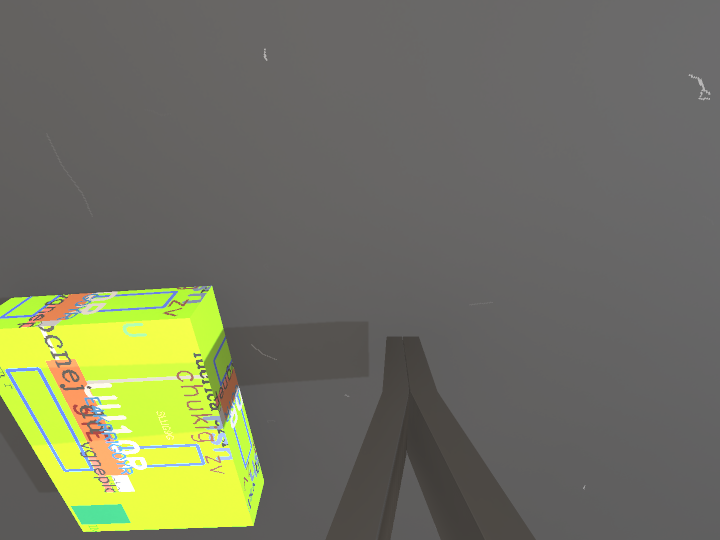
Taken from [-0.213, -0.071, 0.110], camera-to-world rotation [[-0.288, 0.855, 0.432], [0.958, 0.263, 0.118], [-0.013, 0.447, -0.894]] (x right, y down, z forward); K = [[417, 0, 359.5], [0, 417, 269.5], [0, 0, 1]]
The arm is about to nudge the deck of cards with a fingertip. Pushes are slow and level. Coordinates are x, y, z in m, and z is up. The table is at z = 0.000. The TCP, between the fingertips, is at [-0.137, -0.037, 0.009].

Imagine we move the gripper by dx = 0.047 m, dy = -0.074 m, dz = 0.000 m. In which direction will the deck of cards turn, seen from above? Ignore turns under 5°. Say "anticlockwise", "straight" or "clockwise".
straight

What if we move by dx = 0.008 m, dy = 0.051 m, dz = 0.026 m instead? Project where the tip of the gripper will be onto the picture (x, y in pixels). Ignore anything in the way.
[578, 496]

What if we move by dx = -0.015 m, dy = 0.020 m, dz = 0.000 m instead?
[483, 345]
